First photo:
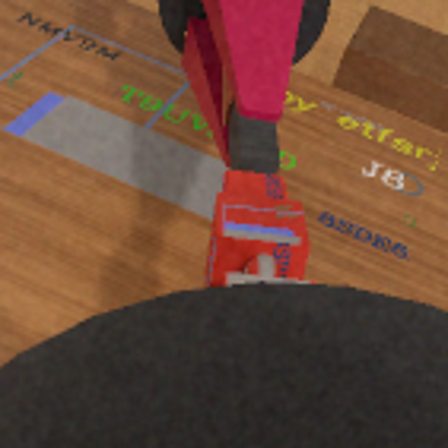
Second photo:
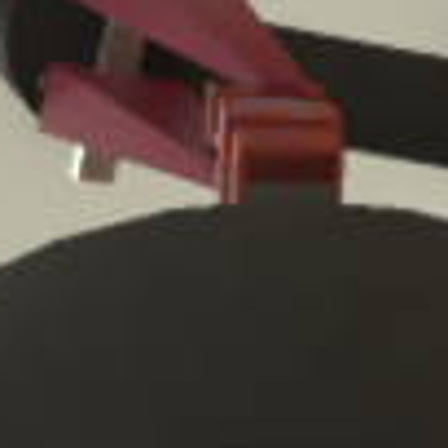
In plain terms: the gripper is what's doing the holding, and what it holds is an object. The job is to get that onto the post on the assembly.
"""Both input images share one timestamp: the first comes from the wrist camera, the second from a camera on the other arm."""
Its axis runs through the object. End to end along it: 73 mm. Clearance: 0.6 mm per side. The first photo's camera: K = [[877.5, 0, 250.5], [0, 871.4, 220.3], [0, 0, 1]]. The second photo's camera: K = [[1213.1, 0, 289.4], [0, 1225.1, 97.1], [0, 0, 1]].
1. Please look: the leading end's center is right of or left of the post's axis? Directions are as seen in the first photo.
left
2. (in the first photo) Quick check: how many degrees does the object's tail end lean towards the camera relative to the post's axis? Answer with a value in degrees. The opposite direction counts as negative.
+5
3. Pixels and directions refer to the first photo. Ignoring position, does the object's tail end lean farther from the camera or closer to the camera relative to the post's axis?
closer
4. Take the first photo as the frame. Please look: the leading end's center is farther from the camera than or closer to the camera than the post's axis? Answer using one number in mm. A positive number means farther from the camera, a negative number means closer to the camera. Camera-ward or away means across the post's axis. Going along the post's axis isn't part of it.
-0.6
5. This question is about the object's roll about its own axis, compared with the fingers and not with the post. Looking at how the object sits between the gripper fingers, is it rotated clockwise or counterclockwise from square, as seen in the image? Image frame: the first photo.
Clockwise
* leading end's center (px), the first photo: (249, 205)
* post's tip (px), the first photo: (255, 181)
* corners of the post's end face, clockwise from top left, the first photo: (241, 155), (280, 161), (268, 207), (230, 201)
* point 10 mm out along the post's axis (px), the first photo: (256, 201)
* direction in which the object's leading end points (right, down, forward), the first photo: [-0.04, -0.48, 0.88]
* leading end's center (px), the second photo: (289, 187)
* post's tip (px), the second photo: (289, 215)
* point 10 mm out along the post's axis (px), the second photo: (289, 202)
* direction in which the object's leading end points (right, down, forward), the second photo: [0.09, 0.15, -0.99]
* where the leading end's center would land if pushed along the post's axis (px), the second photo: (289, 203)
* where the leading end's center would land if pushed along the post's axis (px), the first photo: (248, 180)
